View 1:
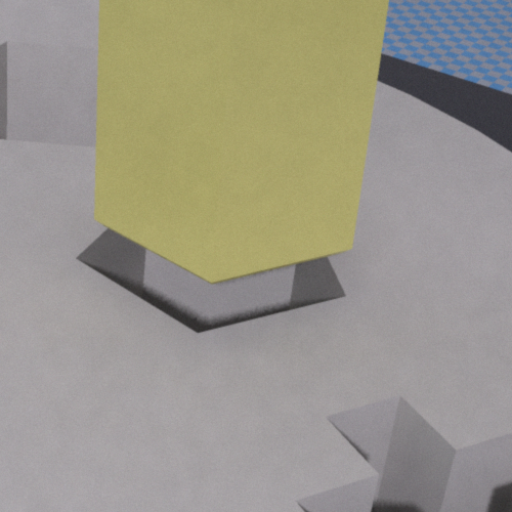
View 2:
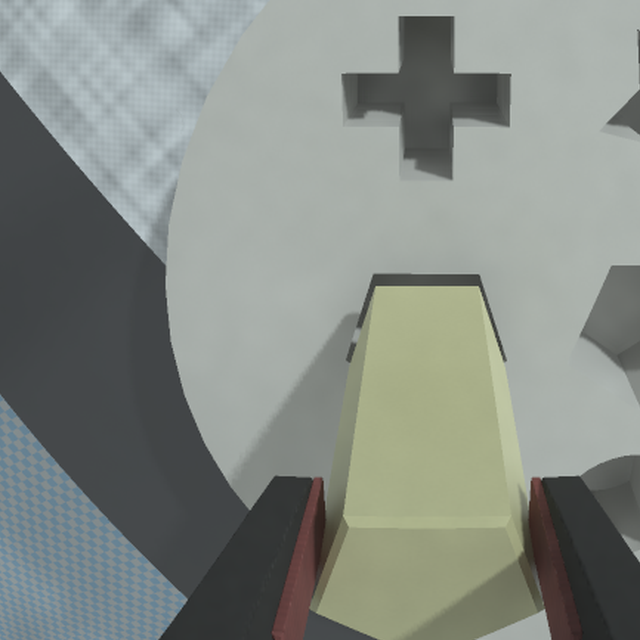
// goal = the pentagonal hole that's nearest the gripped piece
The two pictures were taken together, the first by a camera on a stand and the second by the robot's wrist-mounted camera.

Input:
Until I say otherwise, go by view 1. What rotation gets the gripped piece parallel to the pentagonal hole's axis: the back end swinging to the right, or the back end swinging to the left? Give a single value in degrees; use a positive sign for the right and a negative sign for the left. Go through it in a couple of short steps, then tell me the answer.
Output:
Tip at (226, 220)
30 mm back along its center line: (241, 35)
If it were straight, that would be at (247, 37)
The difference has a component of 5.4 px to the left
At about 7.05 px/mm, that's 5.4 / 7.05 = 0.8 mm
Its back end leans asin(0.8 / 30) = 2° that way, so its tip points to the right
So: 2
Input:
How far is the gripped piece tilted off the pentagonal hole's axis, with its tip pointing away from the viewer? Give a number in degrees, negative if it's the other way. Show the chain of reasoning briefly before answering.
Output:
Tip at (226, 220)
30 mm back along its center line: (241, 35)
If it were straight, that would be at (247, 37)
The difference has a component of 2.2 px away from the viewer
At about 2.86 px/mm, that's 2.2 / 2.86 = 0.8 mm
Its back end leans asin(0.8 / 30) = 2° that way, so its tip points toward the viewer
So: -2
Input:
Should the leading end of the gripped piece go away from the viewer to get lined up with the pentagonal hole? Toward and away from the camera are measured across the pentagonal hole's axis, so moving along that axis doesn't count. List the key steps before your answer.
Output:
View 1: tip at (226, 220), pentagonal hole at (215, 253)
View 2: tip at (427, 344), pentagonal hole at (426, 338)
Let g be the gap along the axis, d the offset away from view 1's camera, and s the offset to the right in view 1
s ≈ 1.1 mm
In view 1 it looks 5.3 mm out along the axis: 0.85 g + 0.53 d = 5.3
In view 2 it looks 0.2 mm across the axis (right is positive): -0.53 d - 0.85 s = 0.2
Solving: g = 7.6 mm, d = -2.1 mm
So: yes
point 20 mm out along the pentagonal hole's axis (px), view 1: (227, 141)
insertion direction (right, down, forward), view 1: [-0.07, 0.79, 0.61]
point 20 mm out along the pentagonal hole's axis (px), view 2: (425, 378)
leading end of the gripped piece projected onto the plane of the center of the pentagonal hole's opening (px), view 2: (427, 329)
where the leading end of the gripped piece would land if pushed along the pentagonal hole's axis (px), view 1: (221, 262)
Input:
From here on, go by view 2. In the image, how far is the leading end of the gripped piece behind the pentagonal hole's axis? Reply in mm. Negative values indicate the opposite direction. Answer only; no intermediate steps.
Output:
-2.5
